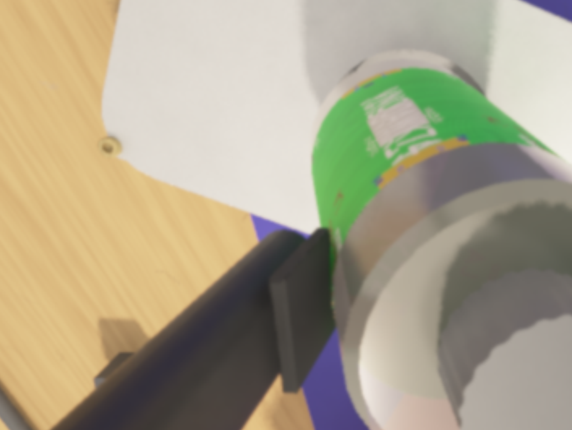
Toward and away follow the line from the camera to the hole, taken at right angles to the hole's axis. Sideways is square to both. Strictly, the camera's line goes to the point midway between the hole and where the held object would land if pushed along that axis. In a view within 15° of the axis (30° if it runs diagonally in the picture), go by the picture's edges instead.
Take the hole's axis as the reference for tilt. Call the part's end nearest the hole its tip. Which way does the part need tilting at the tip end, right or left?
Right

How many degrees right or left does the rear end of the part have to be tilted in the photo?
18° left.
